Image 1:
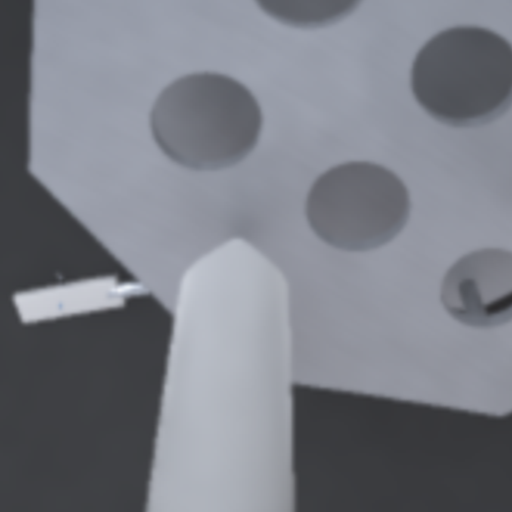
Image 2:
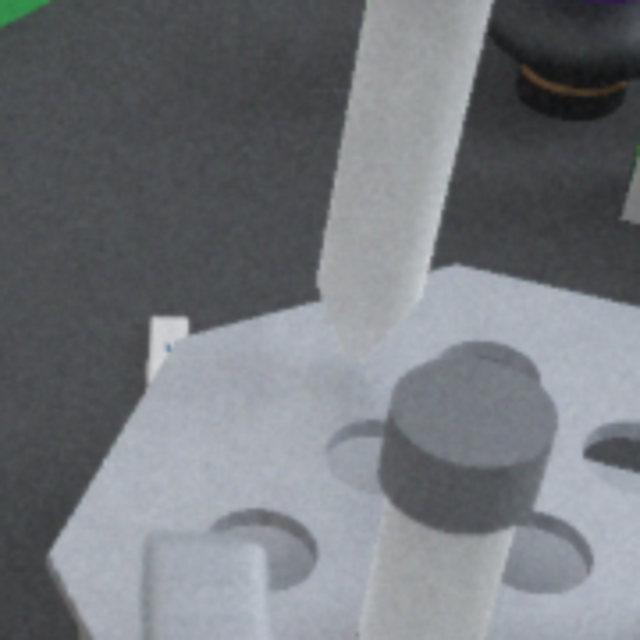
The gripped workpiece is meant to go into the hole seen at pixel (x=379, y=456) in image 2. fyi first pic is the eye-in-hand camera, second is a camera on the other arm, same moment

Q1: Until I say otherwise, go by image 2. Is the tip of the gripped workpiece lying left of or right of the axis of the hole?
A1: left

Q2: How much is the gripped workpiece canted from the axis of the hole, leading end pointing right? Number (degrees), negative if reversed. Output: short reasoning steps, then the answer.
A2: Leading end at [354, 356]
50 mm back along its center line: [403, 121]
If it were straight, that would be at [392, 120]
The difference has a component of 11.0 px right
At about 6.23 px/mm, that's 11.0 / 6.23 = 1.8 mm
Its back end leans asin(1.8 / 50) = 2° that way, so its leading end points left
So: -2

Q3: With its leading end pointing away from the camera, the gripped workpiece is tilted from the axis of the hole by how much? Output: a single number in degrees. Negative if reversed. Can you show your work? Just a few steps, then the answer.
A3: If it were straight, the gripped workpiece would be seen about 51° from end-on
It's seen about 51° from end-on
Its back end leans 51 - 51 = 0°
So: 0

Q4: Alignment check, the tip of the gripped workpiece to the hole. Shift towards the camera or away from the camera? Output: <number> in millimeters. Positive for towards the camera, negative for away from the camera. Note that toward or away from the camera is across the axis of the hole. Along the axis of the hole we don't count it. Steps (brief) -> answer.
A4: Image 2: leading end at [354, 356], hole at [379, 456]
Image 1: leading end at [237, 249], hole at [358, 207]
Let g be the gap along the axis, d the offset away from image 2's camera, and s the offset to the right in image 2
s ≈ -7.5 mm
In image 2 it looks 17.6 mm out along the axis: 0.74 g + 0.68 d + 0.01 s = 17.6
In image 1 it looks -23.2 mm across the axis (right is positive): -0.98 d + 0.2 s = -23.2
Solving: g = 3.5 mm, d = 22.1 mm
So: +22.1
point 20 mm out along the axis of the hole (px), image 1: [367, 263]
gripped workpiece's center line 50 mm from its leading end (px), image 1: [226, 421]
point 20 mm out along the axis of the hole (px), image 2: [395, 370]
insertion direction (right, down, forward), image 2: [0.02, 0.70, 0.72]
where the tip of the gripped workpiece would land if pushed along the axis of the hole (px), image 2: [352, 371]
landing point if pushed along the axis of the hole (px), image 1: [238, 239]

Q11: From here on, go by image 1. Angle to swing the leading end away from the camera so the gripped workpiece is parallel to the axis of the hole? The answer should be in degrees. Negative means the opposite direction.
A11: -2

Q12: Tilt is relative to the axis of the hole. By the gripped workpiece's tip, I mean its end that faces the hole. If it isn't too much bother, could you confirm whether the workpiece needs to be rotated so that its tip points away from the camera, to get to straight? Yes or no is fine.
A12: No

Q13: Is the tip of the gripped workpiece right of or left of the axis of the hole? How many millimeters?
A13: left, 22.6 mm
